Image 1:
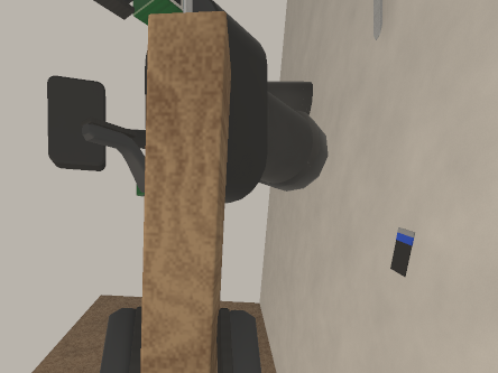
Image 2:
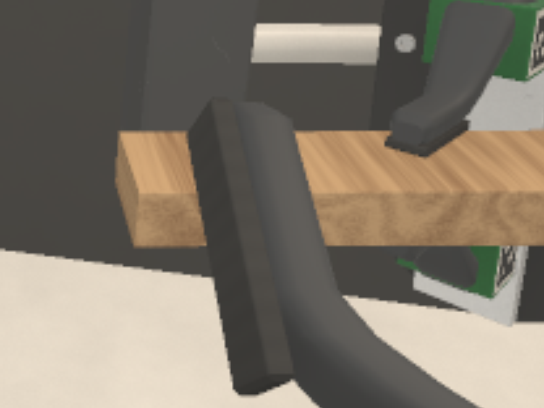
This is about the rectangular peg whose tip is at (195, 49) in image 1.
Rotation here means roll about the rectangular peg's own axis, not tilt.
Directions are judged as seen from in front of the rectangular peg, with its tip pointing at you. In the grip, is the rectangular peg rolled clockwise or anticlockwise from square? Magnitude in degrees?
Clockwise, 10°
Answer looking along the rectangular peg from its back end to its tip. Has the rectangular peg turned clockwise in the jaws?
No
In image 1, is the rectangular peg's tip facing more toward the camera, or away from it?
Away
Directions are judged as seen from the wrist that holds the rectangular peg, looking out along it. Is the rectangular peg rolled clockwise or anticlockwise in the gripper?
Anticlockwise
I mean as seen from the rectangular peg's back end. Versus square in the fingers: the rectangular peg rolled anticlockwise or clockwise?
Anticlockwise
